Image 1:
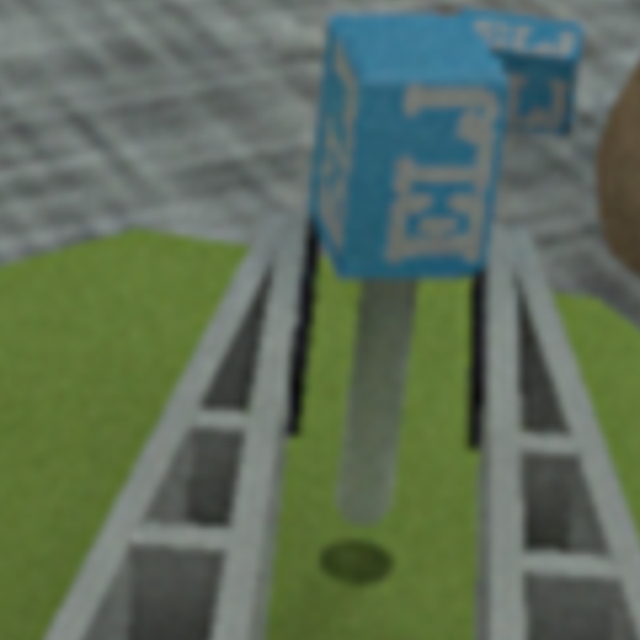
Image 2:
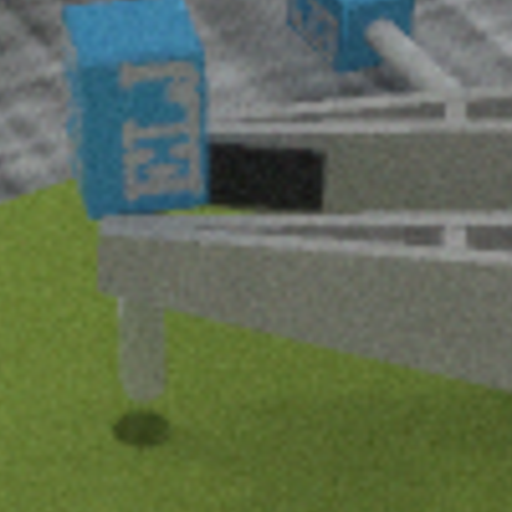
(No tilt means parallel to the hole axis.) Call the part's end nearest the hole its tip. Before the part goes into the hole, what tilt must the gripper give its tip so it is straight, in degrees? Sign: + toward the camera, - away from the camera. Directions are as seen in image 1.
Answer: -2°
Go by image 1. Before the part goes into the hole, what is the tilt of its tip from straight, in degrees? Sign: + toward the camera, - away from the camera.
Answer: +2°
